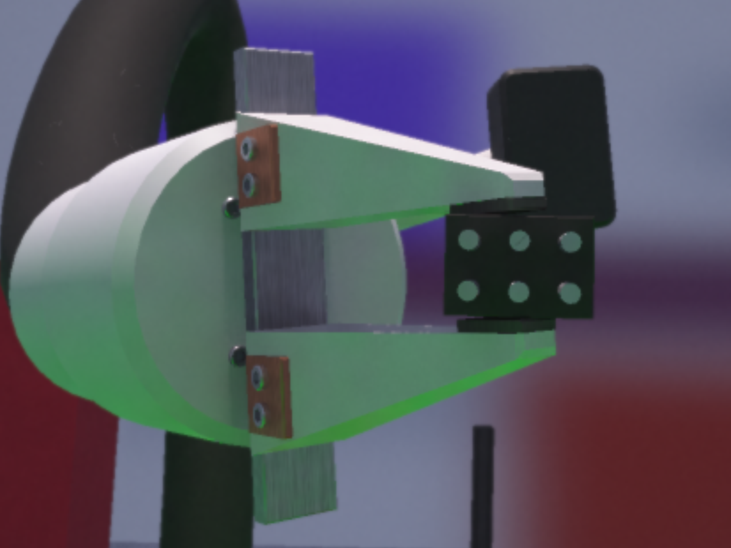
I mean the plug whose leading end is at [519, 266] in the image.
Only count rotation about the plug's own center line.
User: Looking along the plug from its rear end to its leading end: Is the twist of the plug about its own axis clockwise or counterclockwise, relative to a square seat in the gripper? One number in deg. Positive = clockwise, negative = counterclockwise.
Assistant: -5

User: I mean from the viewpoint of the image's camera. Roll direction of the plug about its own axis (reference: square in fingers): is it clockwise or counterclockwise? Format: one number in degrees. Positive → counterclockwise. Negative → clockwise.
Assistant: -5

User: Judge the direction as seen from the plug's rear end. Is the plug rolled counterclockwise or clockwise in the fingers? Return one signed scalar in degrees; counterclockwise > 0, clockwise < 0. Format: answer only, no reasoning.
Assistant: 5
